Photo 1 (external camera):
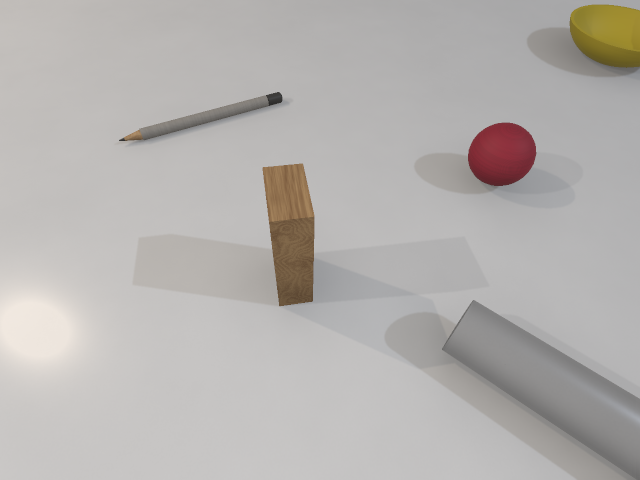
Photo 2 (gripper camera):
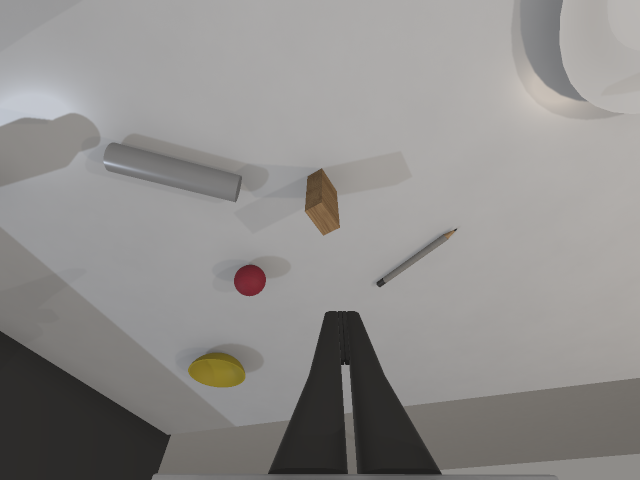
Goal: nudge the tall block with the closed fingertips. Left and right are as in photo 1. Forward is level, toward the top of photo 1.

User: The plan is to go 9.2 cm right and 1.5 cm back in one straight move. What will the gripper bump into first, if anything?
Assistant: Nothing
